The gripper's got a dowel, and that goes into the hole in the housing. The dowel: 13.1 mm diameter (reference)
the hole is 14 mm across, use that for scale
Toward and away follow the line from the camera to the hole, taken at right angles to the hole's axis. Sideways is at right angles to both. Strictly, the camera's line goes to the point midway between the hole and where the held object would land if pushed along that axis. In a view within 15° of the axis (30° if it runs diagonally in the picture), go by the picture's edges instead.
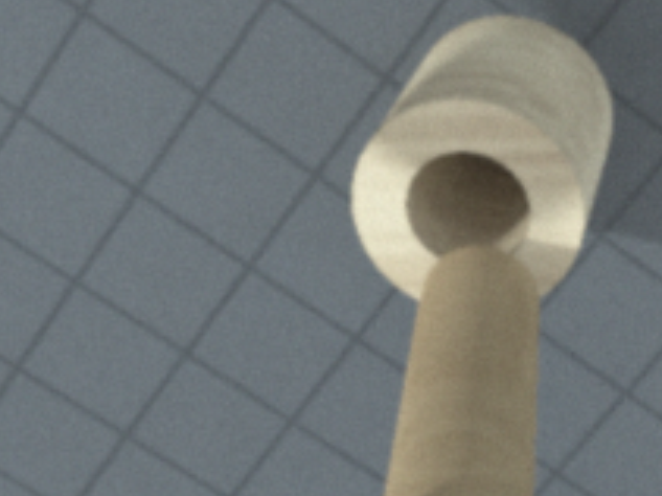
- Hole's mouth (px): [468, 210]
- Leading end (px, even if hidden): [481, 293]
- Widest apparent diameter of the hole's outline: 129 px
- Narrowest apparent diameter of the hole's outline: 114 px
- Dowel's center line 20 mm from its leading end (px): [472, 375]
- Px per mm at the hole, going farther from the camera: 8.2
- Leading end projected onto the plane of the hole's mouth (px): [486, 281]
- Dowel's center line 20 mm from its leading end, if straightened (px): [449, 375]
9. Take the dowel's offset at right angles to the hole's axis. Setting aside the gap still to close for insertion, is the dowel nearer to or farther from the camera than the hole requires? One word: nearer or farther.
farther
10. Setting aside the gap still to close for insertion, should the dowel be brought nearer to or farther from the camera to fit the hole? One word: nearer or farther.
nearer
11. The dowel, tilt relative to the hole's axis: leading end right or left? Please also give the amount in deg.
6° left
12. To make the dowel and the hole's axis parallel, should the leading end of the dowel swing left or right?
Right
